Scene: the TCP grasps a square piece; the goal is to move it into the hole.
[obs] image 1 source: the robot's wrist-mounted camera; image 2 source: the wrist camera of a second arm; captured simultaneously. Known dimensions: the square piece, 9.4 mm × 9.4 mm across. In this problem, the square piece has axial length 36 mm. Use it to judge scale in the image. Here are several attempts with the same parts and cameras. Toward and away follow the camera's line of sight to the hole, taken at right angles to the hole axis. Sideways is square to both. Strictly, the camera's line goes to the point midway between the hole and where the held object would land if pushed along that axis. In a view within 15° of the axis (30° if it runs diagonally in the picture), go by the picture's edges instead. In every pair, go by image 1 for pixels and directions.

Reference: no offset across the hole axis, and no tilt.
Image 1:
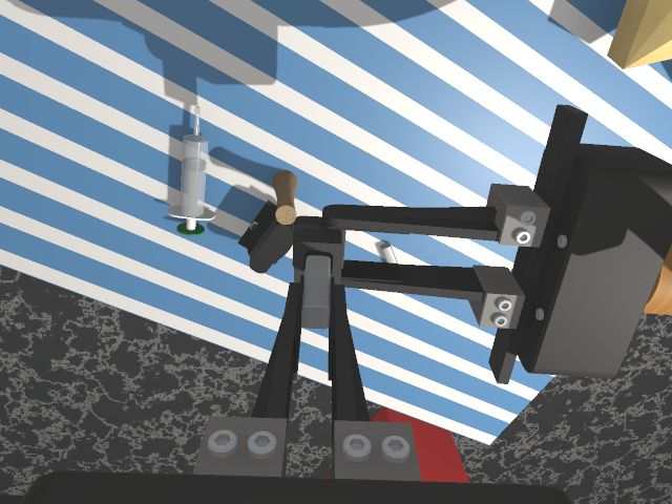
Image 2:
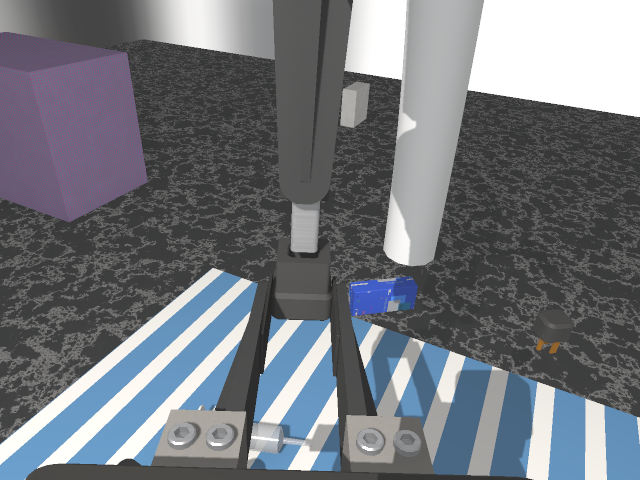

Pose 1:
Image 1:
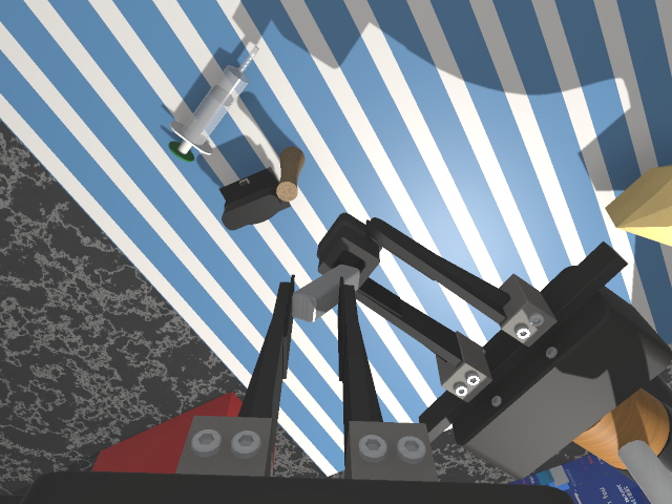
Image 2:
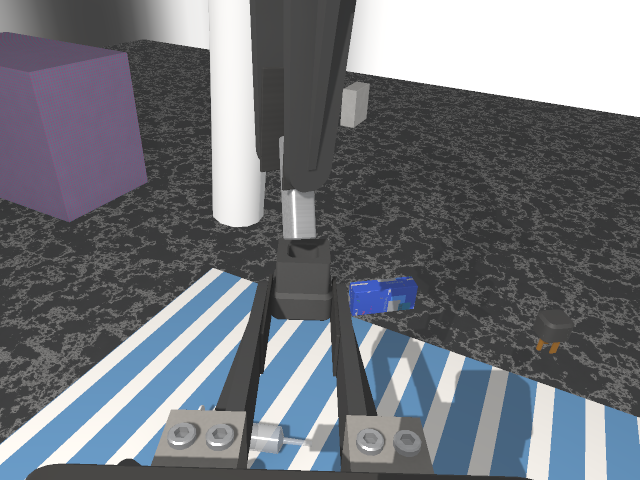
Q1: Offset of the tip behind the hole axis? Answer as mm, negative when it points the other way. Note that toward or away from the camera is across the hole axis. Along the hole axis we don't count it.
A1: 2.1
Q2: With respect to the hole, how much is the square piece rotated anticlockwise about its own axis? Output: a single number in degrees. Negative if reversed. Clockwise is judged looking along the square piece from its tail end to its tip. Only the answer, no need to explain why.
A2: 30
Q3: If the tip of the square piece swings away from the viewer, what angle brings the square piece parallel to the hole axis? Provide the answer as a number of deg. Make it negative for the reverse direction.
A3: -10
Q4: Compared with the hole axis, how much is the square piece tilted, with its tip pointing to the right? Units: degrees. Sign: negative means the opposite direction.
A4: 24
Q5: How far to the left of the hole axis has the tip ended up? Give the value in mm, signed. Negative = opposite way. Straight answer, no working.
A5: -0.3

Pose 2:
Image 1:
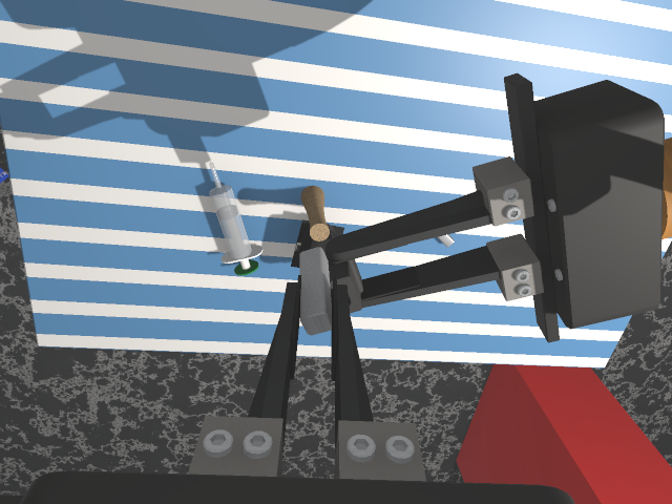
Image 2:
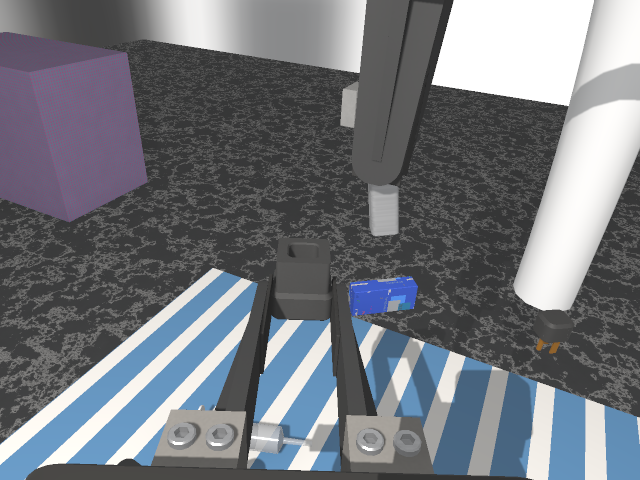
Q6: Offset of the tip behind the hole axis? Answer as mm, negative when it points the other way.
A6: -26.7
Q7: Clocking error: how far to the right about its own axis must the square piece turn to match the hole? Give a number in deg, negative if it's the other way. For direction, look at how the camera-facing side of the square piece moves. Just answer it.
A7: 0
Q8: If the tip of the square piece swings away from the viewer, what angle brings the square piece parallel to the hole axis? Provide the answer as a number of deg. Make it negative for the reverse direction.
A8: 8
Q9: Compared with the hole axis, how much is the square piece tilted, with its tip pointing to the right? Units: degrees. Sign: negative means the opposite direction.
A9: -2
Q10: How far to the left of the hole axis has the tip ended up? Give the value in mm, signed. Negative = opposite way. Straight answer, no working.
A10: 8.7

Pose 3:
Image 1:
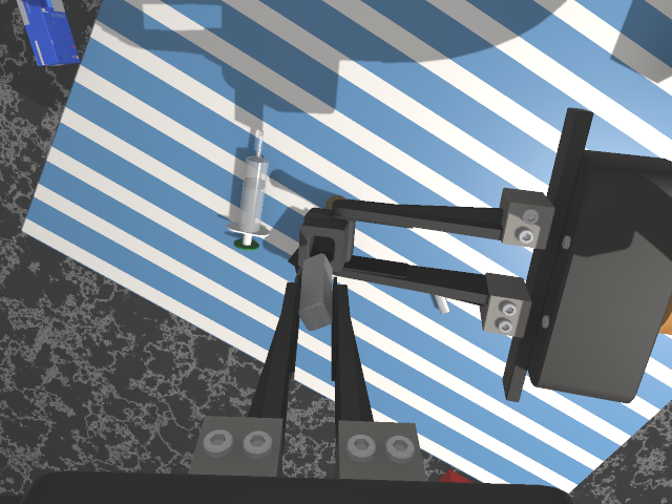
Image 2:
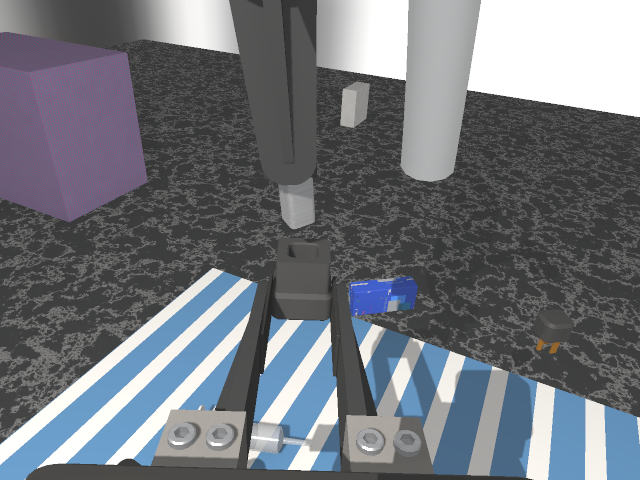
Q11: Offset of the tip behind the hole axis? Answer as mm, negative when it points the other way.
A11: 1.4
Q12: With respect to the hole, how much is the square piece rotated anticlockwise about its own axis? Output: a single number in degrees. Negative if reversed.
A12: 27
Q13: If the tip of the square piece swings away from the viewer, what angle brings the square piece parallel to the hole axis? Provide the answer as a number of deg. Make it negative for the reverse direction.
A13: 1
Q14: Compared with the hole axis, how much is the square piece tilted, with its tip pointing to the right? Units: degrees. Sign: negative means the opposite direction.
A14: -13
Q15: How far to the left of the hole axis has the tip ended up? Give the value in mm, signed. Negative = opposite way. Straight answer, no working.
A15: -2.4
